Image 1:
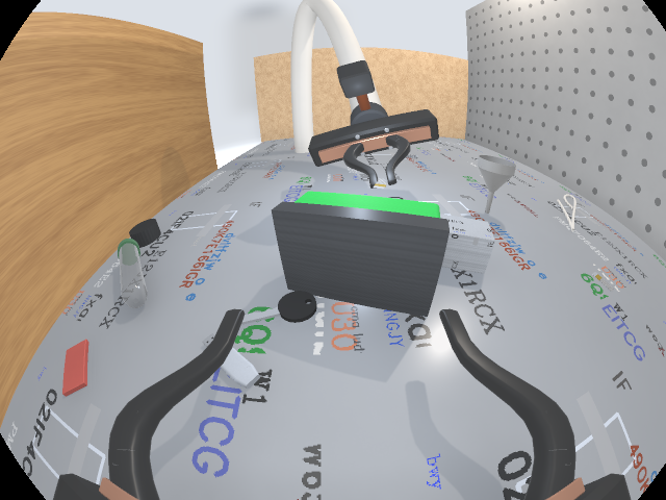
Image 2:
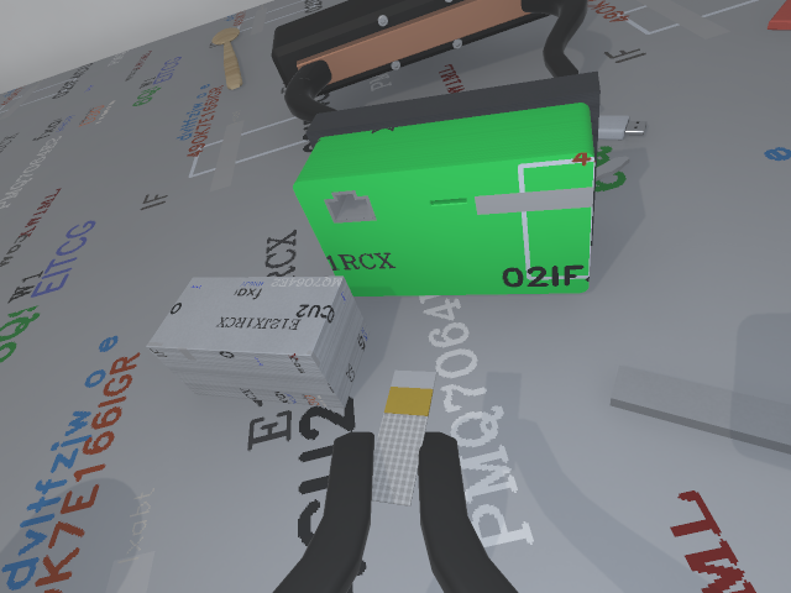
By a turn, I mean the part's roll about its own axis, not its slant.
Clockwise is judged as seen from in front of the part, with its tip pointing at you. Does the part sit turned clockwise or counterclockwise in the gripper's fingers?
Clockwise

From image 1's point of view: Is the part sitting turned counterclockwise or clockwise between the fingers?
Clockwise
